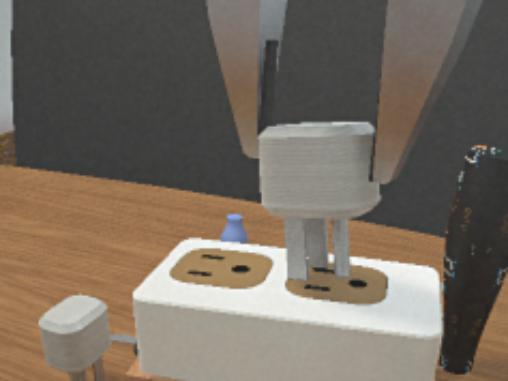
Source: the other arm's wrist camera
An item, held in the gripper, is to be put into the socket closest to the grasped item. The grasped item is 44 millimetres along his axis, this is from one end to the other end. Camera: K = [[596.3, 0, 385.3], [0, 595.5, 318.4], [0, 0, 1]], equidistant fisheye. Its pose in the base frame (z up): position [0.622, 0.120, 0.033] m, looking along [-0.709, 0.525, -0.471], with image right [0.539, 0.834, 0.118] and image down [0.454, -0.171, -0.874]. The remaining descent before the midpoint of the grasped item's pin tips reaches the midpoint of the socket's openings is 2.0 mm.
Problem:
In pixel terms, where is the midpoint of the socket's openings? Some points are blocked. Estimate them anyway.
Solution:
(338, 281)
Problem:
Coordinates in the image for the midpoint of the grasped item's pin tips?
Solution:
(324, 275)
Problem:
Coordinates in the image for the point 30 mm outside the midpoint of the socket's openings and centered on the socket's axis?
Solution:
(347, 183)
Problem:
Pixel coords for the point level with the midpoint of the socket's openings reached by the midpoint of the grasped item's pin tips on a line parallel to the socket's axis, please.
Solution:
(323, 281)
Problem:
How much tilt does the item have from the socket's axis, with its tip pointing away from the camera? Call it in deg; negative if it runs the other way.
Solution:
-8
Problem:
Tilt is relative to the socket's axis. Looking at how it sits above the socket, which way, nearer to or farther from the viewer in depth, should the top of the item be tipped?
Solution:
Toward the viewer
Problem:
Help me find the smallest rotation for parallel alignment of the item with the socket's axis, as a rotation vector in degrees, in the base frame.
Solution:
[-3, 10, 0]
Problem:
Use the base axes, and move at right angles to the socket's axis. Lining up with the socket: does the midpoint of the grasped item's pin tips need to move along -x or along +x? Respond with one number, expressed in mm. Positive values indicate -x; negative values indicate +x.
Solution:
-1.4
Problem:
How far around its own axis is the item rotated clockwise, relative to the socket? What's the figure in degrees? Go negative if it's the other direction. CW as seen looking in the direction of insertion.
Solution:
19
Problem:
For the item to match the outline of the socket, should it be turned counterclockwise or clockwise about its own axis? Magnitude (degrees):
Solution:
Counterclockwise, 19°
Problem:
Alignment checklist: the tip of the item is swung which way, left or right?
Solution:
right
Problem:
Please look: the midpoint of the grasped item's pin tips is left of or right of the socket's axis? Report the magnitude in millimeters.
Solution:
Left, 4.2 mm
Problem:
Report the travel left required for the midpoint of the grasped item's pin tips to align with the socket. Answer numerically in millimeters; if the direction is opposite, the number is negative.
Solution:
-4.2
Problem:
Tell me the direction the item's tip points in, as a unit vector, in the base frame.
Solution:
[0.18, 0.05, -0.98]
